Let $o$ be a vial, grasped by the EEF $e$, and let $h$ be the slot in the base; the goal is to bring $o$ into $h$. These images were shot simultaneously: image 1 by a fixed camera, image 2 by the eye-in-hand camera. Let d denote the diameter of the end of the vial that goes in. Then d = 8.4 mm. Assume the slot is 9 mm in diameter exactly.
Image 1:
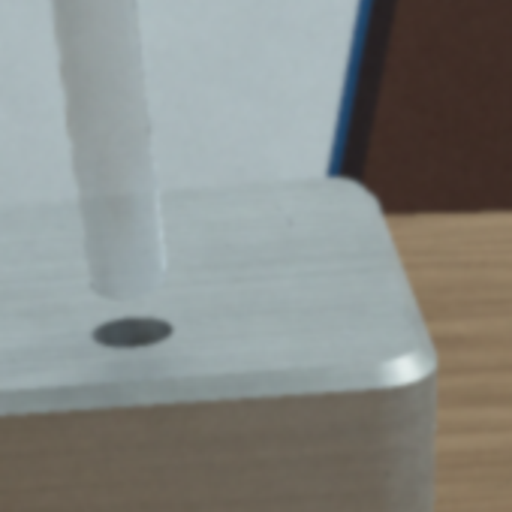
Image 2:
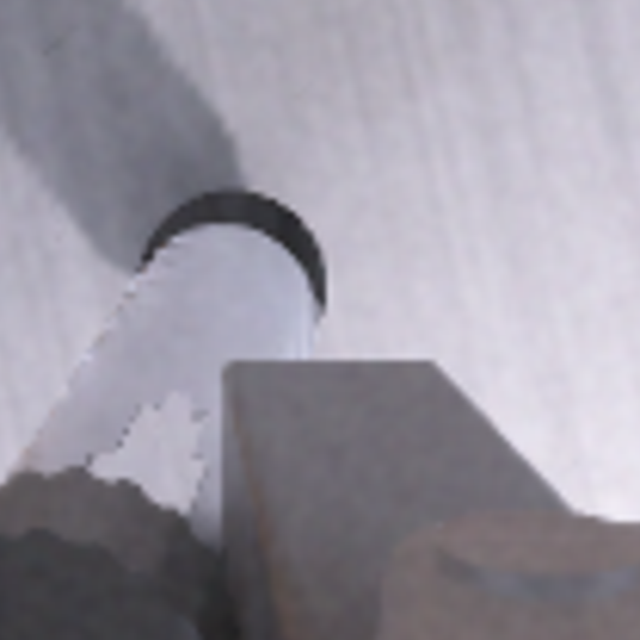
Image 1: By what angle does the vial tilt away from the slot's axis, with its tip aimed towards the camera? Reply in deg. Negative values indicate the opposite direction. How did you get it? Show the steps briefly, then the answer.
If it were straight, the vial would be seen about 70° from end-on
It's seen about 62° from end-on
Its rear end leans 70 - 62 = 8° towards the camera, so its tip points away from the camera
So: -8
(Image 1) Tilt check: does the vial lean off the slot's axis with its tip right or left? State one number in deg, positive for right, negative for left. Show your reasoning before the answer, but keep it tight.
Tip at (127, 282)
20 mm back along its center line: (106, 109)
If it were straight, that would be at (117, 97)
The difference has a component of 11.4 px left
At about 9.85 px/mm, that's 11.4 / 9.85 = 1.2 mm
Its rear end leans asin(1.2 / 20) = 3° that way, so its tip points right
So: +3
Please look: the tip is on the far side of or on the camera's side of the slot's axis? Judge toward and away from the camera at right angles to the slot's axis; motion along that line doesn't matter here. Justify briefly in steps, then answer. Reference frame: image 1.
Image 1: tip at (127, 282), slot at (132, 332)
Image 2: tip at (225, 314), slot at (232, 285)
Let g be the gap along the axis, d the offset away from image 1's camera, and s the offset to the right in image 1
s ≈ -0.2 mm
In image 1 it looks 5.3 mm out along the axis: 0.93 g + 0.36 d = 5.3
In image 2 it looks -0.6 mm across the axis (right is positive): 1.0 d - 0.05 s = -0.6
Solving: g = 5.9 mm, d = -0.6 mm
So: Camera's side
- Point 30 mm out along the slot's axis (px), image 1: (116, 56)
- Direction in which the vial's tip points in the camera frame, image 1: [0.18, 0.77, 0.61]
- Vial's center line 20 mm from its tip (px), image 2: (175, 421)
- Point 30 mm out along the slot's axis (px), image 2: (283, 466)
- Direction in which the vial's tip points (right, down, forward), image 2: [0.16, 0.02, 0.99]
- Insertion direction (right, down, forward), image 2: [0.00, 0.00, 1.00]
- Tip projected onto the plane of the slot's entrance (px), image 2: (218, 284)
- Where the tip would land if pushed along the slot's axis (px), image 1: (130, 334)
